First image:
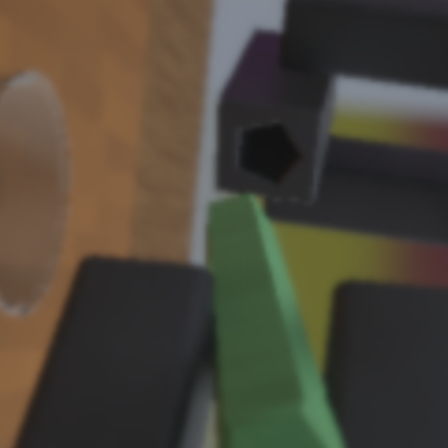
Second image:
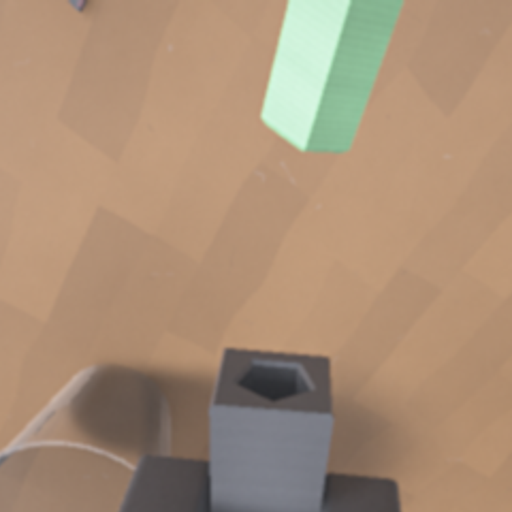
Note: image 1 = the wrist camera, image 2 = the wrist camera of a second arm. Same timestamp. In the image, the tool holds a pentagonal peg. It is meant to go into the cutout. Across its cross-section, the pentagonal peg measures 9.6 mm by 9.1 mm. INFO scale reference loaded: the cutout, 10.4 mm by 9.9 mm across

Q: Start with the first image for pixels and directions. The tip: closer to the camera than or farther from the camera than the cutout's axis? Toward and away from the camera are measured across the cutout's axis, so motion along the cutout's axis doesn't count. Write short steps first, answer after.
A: The first image: tip at [236, 225], cutout at [266, 153]
The second image: tip at [305, 134], cutout at [274, 378]
Let g be the gap along the axis, d the offset away from the first image's camera, and s the offset to the right in the first image
s ≈ -0.6 mm
In the first image it looks 10.5 mm out along the axis: 0.4 g + 0.92 d = 10.5
In the second image it looks 25.4 mm out along the axis: 0.87 g + 0.13 d - 0.48 s = 25.4
Solving: g = 29.0 mm, d = -1.2 mm
So: Closer
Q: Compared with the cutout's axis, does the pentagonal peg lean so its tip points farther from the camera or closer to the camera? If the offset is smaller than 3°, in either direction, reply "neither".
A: Farther
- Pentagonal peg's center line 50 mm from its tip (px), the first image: [259, 357]
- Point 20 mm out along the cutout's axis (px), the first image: [247, 206]
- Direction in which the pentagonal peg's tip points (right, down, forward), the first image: [-0.10, -0.34, 0.93]
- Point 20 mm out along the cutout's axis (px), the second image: [285, 225]
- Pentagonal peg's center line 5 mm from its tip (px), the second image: [321, 80]
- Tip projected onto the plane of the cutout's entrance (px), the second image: [285, 378]
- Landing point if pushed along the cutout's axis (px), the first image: [265, 144]
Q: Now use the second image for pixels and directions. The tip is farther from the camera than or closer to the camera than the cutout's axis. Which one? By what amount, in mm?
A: Farther, 0.2 mm
